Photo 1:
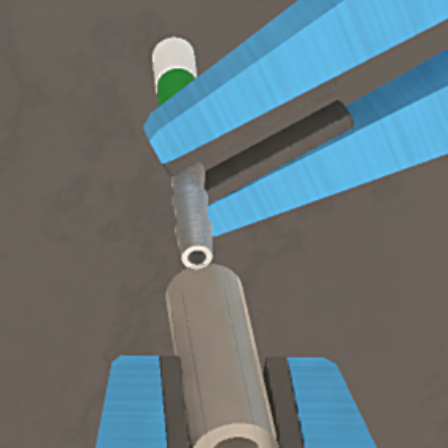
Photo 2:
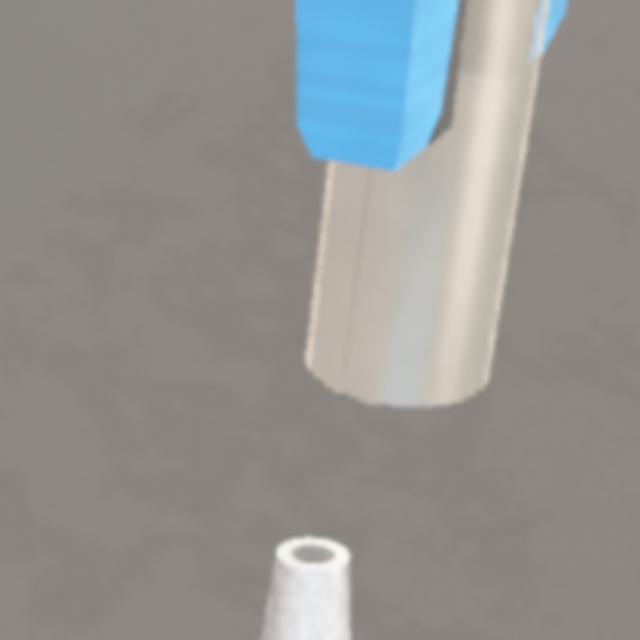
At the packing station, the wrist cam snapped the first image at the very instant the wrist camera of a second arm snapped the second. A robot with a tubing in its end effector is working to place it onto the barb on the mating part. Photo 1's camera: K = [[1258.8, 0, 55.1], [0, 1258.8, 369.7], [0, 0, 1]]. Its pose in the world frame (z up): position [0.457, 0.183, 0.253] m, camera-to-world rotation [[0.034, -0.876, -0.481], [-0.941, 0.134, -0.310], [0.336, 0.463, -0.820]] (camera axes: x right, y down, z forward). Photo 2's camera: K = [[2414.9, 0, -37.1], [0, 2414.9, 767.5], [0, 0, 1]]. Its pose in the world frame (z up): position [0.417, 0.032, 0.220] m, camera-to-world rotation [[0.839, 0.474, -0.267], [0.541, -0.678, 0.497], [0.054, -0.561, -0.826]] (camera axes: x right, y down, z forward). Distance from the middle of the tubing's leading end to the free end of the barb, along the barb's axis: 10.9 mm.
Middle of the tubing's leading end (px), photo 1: [203, 292]
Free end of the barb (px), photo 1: [196, 257]
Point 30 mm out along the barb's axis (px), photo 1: [217, 429]
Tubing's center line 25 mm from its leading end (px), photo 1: [231, 439]
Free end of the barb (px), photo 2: [312, 554]
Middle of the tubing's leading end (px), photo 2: [396, 371]
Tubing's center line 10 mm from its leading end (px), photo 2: [422, 180]
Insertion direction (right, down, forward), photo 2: [0.00, 0.85, 0.52]
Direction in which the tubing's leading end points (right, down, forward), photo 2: [-0.03, 0.82, 0.56]
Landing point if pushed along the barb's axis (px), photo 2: [377, 565]
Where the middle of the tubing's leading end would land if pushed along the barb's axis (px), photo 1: [196, 235]
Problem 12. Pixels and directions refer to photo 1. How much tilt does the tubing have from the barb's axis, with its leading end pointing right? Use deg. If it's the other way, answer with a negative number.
-2
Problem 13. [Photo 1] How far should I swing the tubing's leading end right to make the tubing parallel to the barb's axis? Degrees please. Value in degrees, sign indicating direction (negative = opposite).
+2
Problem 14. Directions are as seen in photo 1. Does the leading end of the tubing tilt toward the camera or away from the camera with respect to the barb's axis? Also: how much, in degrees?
Away, 2 degrees
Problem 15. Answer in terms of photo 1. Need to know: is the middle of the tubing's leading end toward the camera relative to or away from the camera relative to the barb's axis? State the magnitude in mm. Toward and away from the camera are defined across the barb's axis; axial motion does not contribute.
Toward, 3.5 mm
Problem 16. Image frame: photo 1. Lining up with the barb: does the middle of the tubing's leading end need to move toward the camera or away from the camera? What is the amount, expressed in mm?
Away, 3.5 mm
